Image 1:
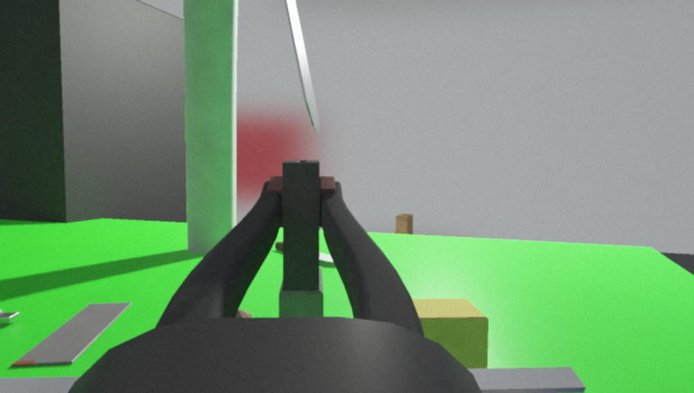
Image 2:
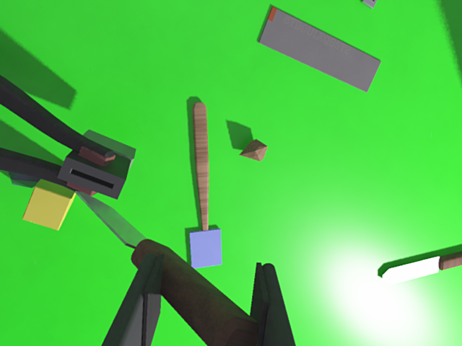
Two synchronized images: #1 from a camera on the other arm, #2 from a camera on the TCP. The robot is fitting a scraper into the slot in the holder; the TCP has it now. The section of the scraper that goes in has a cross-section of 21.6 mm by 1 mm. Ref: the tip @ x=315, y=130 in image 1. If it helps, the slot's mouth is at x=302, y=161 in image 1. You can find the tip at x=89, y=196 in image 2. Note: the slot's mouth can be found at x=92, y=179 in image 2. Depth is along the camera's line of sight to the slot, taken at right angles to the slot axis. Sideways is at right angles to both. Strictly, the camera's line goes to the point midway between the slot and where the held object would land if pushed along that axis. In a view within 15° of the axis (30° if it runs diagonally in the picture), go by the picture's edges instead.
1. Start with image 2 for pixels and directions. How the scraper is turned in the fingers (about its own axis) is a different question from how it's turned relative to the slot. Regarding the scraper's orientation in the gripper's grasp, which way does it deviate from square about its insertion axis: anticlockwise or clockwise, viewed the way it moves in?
Clockwise
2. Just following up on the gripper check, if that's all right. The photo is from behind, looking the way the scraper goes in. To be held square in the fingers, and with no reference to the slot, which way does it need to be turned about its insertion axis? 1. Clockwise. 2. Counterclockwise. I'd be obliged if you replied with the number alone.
2
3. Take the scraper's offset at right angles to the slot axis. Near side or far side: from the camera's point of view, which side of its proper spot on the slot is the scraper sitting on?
Far side
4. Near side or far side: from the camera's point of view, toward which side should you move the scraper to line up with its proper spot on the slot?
Near side
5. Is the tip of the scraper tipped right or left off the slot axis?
Left
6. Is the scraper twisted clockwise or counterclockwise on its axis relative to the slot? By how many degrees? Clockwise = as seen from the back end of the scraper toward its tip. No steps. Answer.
Clockwise, 11 degrees
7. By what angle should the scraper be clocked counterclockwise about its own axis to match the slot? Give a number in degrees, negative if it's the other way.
11
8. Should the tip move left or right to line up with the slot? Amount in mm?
Left, 2.9 mm
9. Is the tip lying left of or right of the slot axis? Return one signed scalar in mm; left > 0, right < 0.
-2.9
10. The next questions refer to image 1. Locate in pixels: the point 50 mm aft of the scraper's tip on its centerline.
x=294, y=21
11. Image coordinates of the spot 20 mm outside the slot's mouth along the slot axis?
x=302, y=108
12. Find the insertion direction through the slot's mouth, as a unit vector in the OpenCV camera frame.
[-0.01, 1.00, 0.10]
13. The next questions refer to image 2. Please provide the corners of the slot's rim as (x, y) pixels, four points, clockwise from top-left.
x=71, y=168, x=113, y=184, x=111, y=188, x=70, y=173
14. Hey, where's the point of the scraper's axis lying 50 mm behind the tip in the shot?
x=124, y=229
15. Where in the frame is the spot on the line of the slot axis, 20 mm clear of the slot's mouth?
x=85, y=190
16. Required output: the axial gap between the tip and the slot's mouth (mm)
12.0 mm
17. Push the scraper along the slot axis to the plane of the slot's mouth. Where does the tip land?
x=93, y=188
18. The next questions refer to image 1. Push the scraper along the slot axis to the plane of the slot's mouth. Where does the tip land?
x=315, y=161
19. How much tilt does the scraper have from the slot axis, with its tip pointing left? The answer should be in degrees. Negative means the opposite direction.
-10
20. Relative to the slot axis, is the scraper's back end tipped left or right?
Left
